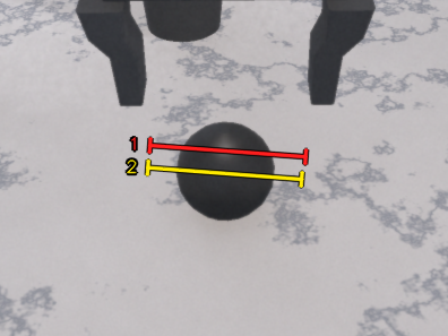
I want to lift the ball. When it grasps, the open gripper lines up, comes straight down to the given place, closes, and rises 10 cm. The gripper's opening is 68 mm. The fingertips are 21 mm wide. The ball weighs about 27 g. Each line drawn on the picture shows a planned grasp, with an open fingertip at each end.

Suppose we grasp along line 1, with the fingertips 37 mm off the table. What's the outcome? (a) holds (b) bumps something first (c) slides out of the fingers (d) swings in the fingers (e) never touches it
c
